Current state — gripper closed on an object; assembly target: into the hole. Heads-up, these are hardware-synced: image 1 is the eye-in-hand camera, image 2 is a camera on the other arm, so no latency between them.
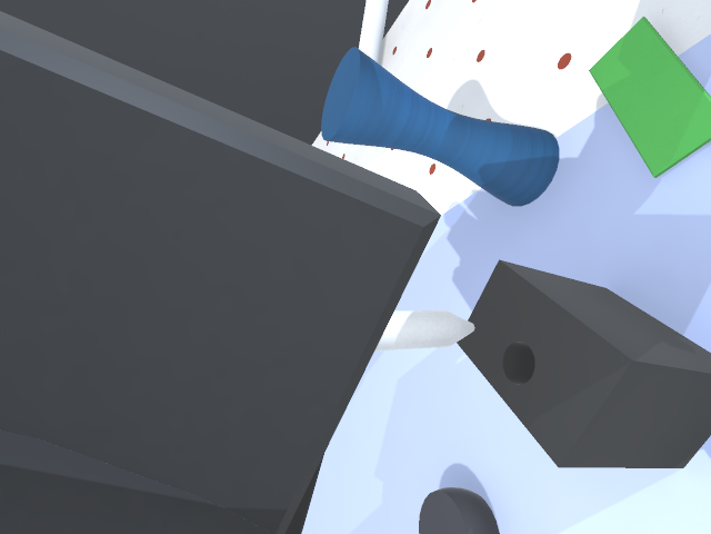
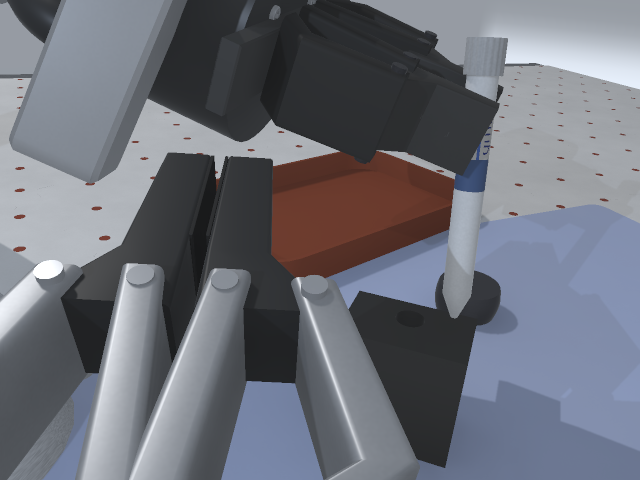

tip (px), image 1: (471, 327)
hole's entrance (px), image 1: (518, 362)
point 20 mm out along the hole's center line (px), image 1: (456, 354)
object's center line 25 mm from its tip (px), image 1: (394, 330)
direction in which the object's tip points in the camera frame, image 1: [0.91, 0.04, 0.42]
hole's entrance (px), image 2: (410, 318)
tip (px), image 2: (453, 316)
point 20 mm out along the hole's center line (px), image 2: (417, 271)
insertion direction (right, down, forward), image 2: [-0.06, 0.89, 0.45]
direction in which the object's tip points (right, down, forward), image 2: [-0.04, 0.95, 0.30]
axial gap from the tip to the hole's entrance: 5.1 mm
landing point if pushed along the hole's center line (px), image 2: (451, 328)
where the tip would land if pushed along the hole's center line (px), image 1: (485, 329)
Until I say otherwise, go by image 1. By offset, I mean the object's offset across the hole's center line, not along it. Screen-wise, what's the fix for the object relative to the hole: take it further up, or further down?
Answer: Take it further down on the screen.
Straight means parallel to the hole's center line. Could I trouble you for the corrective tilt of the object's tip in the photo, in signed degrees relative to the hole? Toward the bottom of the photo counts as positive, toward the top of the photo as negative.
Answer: +9°
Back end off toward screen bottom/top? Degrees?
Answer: Toward screen bottom, 9°
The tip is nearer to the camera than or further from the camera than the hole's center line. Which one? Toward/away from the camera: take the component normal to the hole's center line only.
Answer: further
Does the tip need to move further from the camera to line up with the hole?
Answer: no
